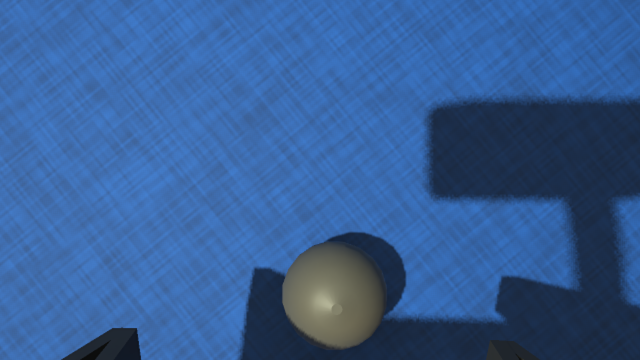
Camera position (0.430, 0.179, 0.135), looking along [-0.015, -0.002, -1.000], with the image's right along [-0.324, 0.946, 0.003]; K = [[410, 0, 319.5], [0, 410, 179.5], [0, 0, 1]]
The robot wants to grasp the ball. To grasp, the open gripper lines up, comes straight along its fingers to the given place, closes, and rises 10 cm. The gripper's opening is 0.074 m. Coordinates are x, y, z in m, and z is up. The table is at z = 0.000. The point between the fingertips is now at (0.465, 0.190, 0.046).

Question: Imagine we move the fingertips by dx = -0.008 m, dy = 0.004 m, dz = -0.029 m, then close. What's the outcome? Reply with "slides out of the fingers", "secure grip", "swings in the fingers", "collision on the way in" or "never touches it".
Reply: secure grip

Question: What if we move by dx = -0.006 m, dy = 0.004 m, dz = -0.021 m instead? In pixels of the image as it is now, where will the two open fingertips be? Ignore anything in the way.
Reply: (195, 301) and (473, 310)

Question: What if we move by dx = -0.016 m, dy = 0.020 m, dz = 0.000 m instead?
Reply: (253, 307) and (597, 318)
